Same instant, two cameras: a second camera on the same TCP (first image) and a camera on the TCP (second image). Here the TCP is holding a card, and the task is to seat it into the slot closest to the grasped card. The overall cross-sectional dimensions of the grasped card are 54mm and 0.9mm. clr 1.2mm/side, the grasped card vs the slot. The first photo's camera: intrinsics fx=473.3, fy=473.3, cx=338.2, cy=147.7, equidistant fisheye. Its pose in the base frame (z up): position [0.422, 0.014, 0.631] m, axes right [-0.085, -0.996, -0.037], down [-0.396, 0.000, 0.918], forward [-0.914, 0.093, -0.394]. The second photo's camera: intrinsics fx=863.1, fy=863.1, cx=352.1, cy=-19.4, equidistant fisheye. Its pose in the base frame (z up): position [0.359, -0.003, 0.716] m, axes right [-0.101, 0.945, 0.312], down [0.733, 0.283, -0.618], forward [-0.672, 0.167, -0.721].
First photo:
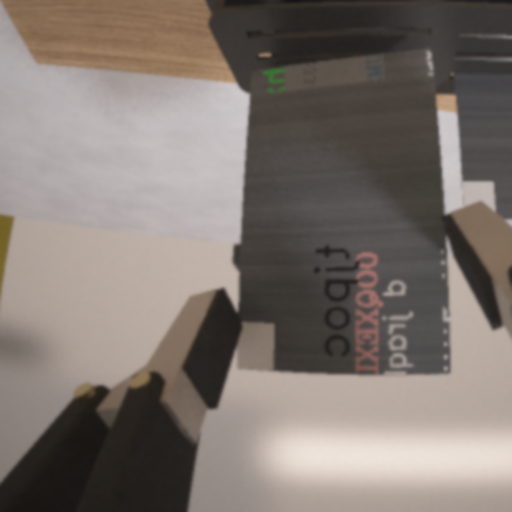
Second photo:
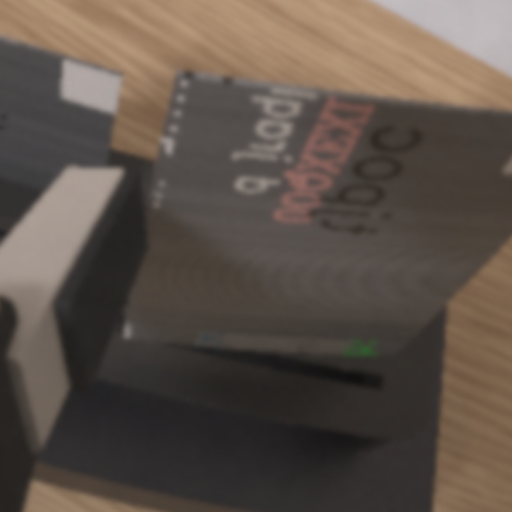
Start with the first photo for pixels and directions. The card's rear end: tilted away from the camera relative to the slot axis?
yes

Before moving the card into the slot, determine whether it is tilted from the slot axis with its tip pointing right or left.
left

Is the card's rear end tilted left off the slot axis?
no

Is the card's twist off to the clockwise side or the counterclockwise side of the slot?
counterclockwise

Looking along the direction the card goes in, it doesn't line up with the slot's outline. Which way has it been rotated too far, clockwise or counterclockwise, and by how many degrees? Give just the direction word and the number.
counterclockwise 9.1

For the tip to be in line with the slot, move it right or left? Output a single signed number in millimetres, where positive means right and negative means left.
-1

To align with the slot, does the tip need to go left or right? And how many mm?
1 mm left
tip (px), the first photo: [338, 59]
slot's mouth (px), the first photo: [337, 32]
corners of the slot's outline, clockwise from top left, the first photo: [247, 32], [430, 28], [429, 34], [249, 38]
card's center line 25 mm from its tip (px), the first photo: [338, 139]
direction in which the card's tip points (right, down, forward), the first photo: [0.00, -0.94, 0.34]
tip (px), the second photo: [261, 348]
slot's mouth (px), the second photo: [254, 356]
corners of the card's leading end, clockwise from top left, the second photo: [129, 335], [386, 351], [386, 356], [129, 339]
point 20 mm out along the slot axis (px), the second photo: [277, 330]
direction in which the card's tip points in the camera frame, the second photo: [-0.29, 0.67, 0.69]
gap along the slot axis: 11 mm
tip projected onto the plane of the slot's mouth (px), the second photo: [249, 362]
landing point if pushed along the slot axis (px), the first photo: [339, 29]

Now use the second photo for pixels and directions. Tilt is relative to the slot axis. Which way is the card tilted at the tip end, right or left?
Right

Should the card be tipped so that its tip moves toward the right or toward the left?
Its tip should move toward the left.

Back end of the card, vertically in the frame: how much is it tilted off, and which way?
3.5°, up

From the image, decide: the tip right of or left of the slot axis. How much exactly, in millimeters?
1 mm left

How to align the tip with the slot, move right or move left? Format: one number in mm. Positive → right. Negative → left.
1
